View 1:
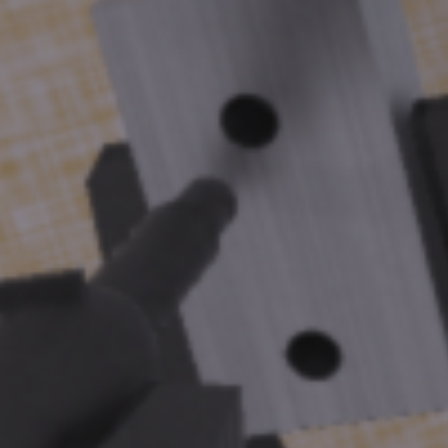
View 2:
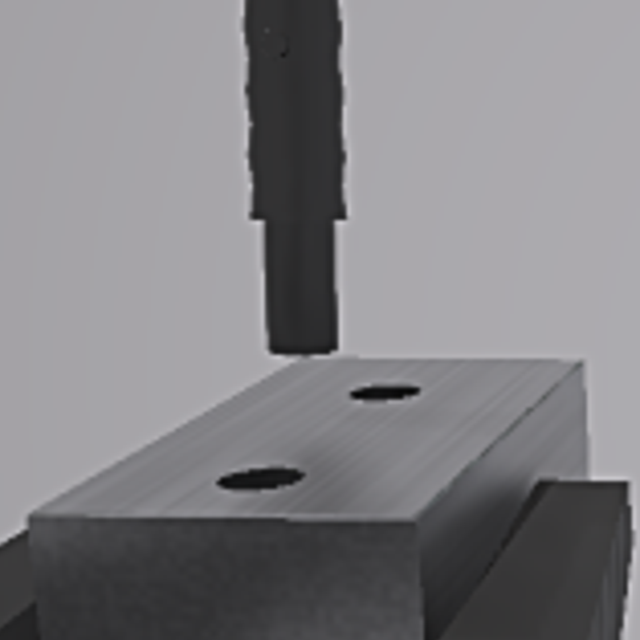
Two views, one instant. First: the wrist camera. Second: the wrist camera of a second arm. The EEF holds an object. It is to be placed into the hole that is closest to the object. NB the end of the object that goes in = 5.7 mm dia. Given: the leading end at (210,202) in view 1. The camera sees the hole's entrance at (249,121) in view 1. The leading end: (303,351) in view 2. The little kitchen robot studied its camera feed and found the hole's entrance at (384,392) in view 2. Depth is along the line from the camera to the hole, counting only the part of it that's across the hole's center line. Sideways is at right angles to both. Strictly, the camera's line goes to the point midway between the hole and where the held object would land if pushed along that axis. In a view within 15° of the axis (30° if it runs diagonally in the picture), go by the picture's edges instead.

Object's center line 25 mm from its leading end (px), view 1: (137,289)
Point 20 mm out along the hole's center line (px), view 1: (197,195)
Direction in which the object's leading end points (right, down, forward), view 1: [0.01, -0.34, 0.94]
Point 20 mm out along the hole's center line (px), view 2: (369,168)
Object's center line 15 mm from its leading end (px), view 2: (297,174)
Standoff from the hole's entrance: 5.1 mm
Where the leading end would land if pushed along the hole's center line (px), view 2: (307,409)
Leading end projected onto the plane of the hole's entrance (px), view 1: (222,183)

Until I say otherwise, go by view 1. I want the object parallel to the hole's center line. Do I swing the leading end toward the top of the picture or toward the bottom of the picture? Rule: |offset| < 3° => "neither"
Up

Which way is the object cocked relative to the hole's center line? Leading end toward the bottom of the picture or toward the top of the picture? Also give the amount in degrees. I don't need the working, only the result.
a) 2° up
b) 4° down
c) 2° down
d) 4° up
b

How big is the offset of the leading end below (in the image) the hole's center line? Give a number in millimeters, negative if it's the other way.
6.9

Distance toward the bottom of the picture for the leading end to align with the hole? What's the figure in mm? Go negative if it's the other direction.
-6.9
